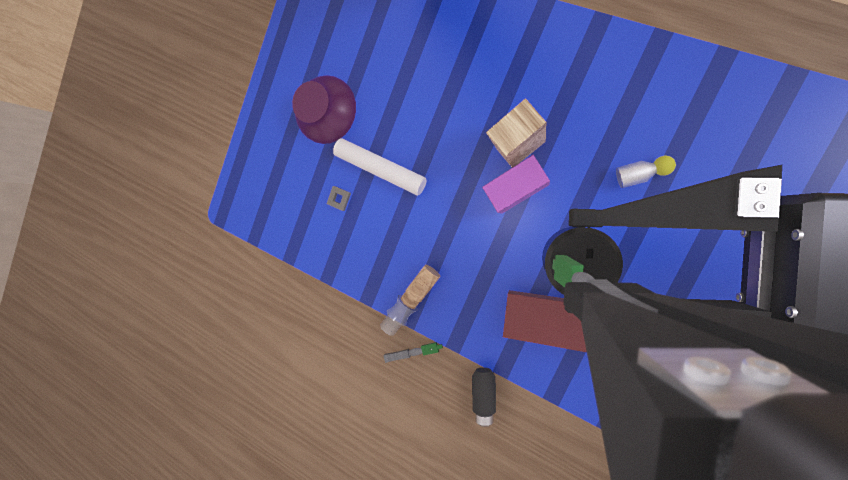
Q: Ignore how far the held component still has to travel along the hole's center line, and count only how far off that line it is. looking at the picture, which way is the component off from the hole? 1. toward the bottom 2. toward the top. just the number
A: 1
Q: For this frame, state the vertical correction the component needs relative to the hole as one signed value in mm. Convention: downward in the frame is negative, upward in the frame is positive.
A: +4 mm
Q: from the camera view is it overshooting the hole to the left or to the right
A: to the left
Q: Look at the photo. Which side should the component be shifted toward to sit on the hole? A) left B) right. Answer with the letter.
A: B
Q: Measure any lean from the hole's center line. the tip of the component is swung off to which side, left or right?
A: left
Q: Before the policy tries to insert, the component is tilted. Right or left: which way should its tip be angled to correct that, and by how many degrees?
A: Right, 16 degrees
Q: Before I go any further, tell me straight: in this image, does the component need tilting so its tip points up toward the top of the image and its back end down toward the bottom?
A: No
